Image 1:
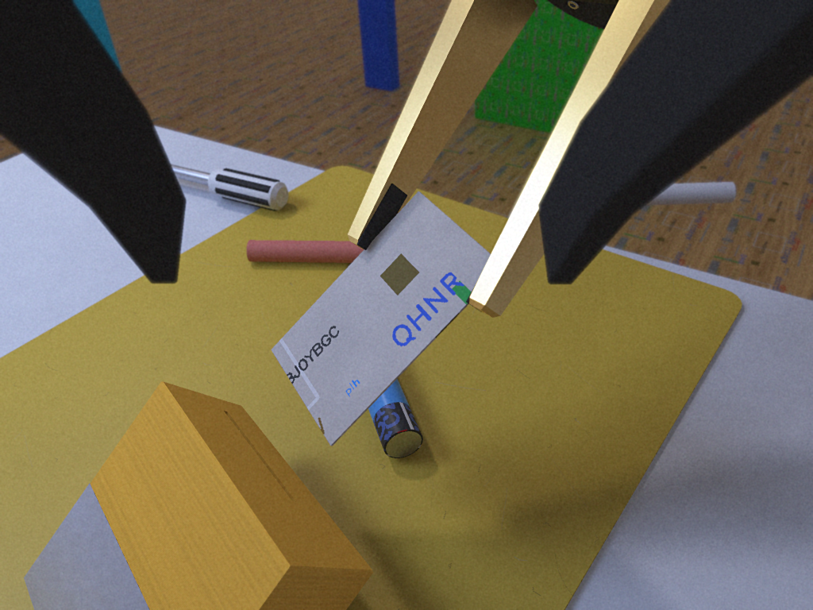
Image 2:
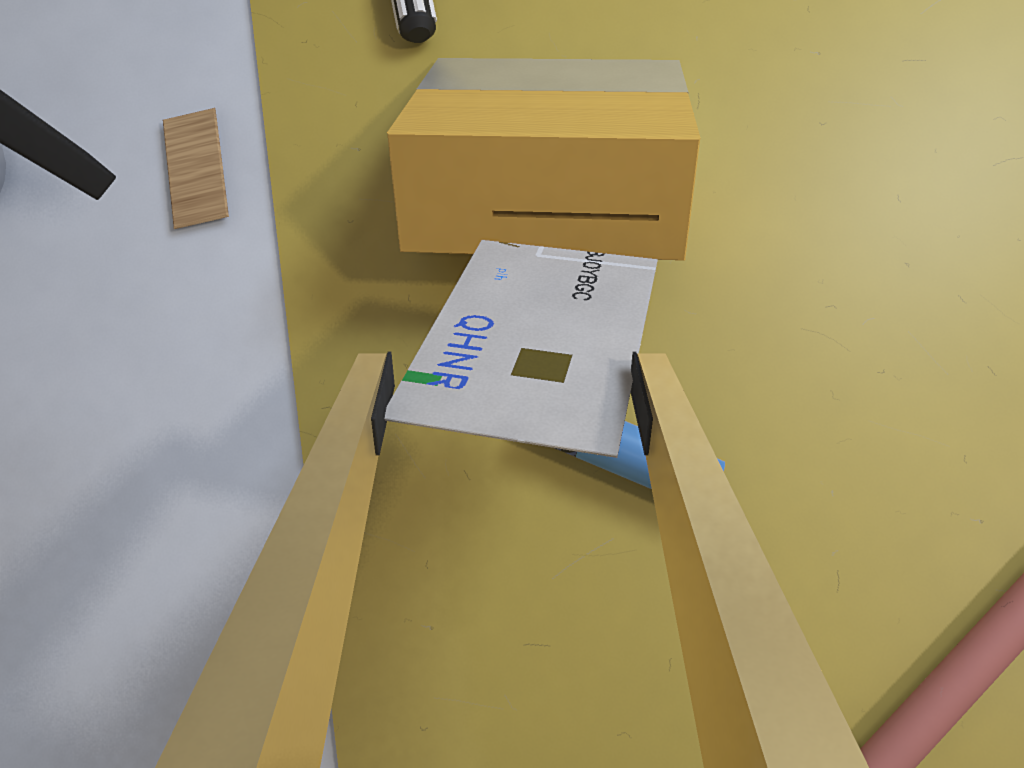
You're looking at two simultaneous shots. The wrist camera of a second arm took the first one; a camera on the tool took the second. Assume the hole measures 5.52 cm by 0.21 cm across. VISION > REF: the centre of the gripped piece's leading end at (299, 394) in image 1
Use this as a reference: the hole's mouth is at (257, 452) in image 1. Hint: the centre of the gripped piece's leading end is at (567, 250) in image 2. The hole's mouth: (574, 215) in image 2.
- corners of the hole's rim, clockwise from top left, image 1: (223, 410), (227, 412), (295, 500), (291, 500)
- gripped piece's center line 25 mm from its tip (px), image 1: (344, 346)
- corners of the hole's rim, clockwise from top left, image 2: (493, 210), (658, 215), (657, 220), (493, 216)
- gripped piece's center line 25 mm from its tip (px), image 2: (551, 293)
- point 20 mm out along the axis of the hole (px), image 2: (572, 242)
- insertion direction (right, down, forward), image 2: [0.10, -0.58, 0.81]
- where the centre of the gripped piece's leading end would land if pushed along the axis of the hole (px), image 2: (571, 213)
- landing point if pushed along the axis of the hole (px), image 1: (257, 454)
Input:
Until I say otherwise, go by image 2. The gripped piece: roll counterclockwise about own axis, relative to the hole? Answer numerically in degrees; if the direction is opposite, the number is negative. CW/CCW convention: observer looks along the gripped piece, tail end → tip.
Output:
-1
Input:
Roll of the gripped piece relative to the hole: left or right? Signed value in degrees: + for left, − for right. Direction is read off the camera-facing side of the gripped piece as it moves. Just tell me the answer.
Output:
-1
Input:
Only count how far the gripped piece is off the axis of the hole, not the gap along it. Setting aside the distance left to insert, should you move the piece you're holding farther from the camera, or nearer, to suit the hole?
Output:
Farther
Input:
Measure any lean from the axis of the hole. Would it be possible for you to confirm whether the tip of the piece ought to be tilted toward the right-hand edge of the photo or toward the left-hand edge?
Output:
It ought to be tilted toward the left-hand edge.
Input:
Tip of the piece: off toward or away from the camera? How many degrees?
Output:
Toward, 3°
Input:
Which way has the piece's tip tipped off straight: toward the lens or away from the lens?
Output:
Toward the lens, by 3°.
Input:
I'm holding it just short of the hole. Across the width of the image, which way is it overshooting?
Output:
To the left.
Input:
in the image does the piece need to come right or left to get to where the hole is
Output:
right
